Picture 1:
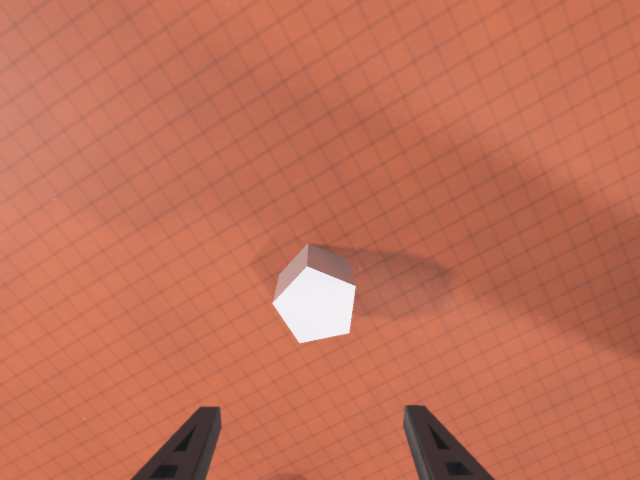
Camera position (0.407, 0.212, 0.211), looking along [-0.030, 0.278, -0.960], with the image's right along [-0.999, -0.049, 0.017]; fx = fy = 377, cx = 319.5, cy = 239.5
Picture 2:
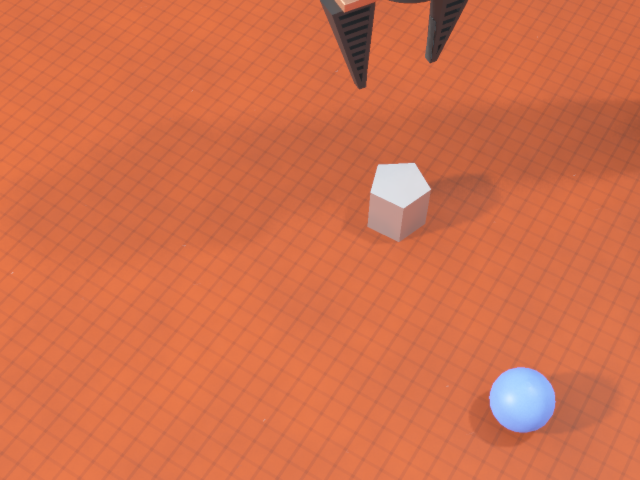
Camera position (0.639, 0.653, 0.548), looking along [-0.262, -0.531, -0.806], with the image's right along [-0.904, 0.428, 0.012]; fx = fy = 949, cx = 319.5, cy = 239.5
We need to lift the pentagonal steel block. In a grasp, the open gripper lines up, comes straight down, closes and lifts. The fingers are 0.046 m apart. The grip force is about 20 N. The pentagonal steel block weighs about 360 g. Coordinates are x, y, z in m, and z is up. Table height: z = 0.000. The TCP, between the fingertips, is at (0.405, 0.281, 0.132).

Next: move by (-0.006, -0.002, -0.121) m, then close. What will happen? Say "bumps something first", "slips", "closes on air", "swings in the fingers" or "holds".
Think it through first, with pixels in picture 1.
Open fingertips: (282, 255) and (364, 255)
Their height above the table: 0.011 m
Way in: clear.
The fingers overlap it by 0.028 m from their tips.
They meet a corner or a slope.
That's too steep for friction to hold.
Answer: slips

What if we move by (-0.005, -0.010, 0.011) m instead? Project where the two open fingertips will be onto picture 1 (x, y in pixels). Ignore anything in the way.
(232, 418) and (444, 416)

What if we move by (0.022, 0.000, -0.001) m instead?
(135, 410) and (317, 409)
